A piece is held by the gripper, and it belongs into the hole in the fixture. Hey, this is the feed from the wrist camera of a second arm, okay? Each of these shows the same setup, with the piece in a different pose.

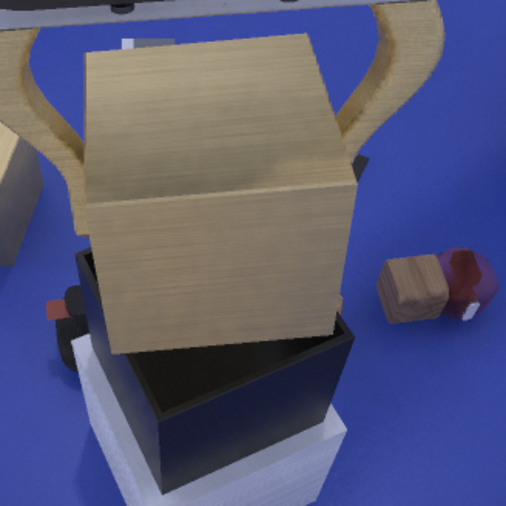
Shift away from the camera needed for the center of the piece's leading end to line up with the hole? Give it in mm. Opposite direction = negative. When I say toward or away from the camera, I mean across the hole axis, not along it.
0

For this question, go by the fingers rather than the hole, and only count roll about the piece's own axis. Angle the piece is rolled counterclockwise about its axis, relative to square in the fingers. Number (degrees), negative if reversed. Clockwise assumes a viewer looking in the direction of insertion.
2

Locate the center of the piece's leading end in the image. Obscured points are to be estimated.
(210, 264)

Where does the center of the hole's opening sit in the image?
(209, 293)

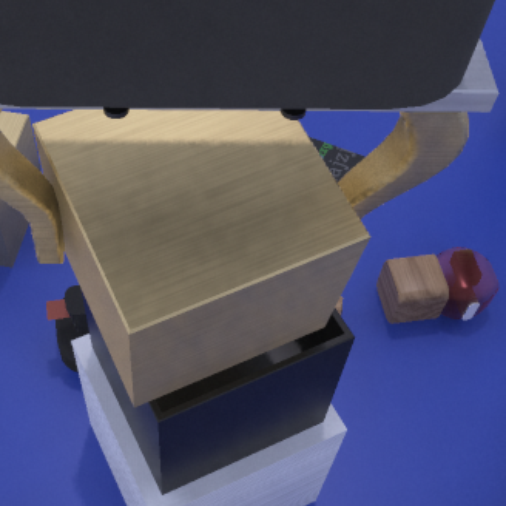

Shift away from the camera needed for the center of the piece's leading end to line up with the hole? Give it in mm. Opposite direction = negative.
3

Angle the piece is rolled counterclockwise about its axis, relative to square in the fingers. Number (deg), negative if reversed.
24

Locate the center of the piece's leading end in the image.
(187, 279)

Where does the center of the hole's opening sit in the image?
(209, 293)

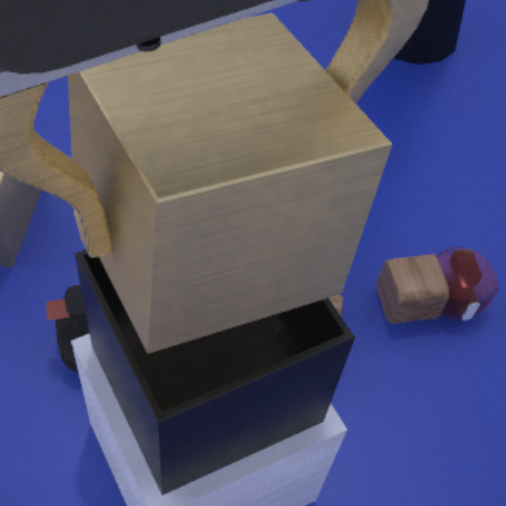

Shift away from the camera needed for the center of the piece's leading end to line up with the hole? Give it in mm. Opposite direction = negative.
-5

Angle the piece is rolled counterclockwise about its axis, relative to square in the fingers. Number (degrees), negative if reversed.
1

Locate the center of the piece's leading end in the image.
(202, 249)

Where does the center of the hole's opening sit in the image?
(209, 293)
